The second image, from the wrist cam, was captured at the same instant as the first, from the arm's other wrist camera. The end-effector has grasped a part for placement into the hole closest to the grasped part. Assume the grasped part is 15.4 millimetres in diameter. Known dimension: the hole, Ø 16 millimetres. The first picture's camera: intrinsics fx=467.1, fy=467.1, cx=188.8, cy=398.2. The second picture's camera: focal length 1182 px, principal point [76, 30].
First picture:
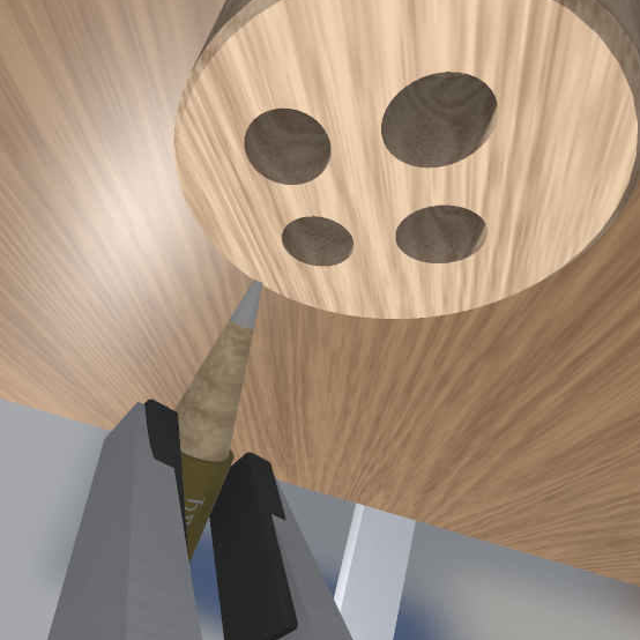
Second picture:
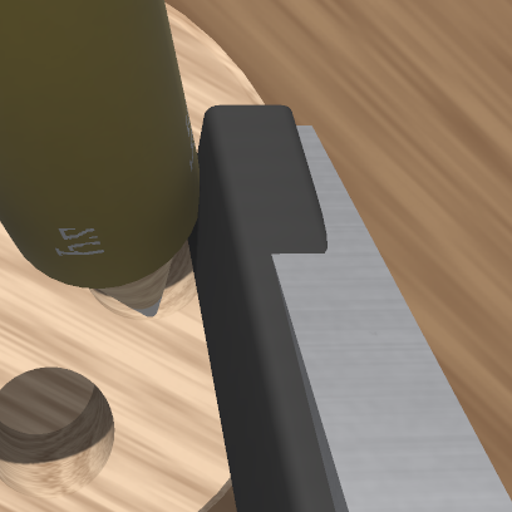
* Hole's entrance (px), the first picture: [286, 149]
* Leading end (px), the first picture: [258, 281]
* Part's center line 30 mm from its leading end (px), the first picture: [197, 438]
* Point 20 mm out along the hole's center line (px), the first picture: [254, 236]
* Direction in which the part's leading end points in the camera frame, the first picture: [0.34, -0.90, -0.28]
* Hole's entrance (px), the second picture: [145, 255]
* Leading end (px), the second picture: [150, 309]
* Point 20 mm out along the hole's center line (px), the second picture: [174, 293]
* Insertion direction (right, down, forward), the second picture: [-0.09, -0.01, 1.00]
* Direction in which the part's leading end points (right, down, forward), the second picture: [0.17, 0.49, 0.85]
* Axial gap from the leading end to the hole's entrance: 27 mm
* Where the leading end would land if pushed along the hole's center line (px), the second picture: [116, 255]
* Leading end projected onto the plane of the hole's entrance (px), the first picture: [300, 162]

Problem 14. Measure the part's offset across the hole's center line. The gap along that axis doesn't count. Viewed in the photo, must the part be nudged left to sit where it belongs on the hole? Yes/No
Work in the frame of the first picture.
Yes

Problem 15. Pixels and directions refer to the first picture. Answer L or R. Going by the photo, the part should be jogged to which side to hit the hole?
L

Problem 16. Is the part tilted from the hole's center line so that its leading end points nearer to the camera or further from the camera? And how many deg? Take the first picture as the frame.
Nearer, 34.0°

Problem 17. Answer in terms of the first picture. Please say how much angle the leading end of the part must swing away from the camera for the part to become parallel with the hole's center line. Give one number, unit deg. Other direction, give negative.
+34.0

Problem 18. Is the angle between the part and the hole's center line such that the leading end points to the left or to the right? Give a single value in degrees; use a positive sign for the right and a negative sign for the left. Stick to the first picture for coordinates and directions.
+1.2

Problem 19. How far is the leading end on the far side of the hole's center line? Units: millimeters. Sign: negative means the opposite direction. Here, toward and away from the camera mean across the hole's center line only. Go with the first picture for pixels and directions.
+2

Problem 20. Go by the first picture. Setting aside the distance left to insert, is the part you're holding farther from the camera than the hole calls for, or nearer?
Farther
